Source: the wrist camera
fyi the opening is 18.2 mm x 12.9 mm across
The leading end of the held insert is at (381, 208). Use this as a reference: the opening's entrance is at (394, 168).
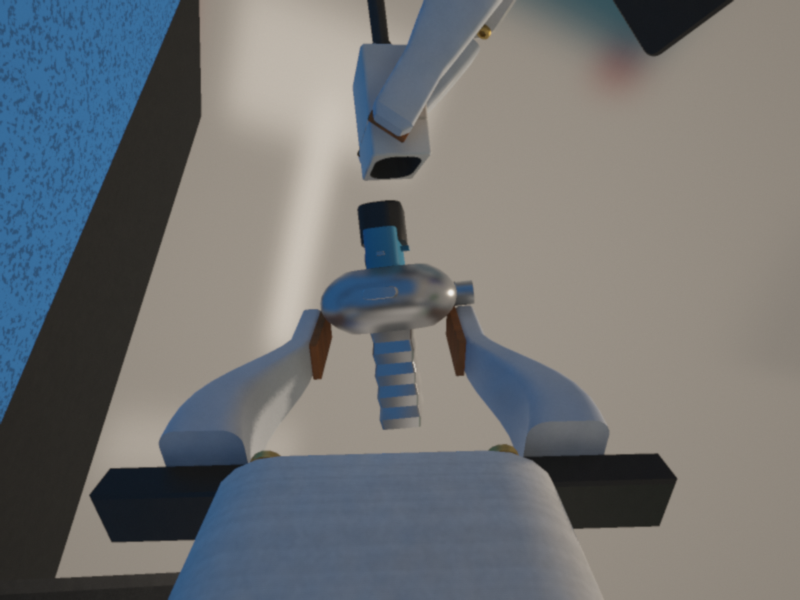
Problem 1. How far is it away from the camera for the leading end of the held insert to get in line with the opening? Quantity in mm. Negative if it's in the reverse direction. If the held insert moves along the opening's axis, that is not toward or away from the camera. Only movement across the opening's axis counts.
-4.4
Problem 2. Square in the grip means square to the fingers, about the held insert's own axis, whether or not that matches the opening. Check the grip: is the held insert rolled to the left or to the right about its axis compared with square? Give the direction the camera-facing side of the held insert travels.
left
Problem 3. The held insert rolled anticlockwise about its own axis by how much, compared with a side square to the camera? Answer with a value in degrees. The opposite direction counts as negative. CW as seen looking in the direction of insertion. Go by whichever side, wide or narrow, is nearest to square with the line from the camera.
6
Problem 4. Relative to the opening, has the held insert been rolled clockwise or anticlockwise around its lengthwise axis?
anticlockwise
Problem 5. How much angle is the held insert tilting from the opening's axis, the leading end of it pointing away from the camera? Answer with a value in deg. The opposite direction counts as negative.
0
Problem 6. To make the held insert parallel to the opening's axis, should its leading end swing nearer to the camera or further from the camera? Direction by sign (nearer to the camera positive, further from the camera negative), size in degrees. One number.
0
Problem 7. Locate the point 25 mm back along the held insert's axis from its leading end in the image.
(390, 294)
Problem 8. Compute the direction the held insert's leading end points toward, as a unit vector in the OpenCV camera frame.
[-0.11, -0.99, 0.00]
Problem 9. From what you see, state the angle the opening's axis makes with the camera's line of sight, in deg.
72
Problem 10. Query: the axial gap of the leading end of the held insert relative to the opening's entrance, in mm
9.5
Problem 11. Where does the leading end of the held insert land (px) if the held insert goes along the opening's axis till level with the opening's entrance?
(377, 175)
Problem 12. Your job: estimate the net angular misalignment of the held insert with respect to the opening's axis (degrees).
0
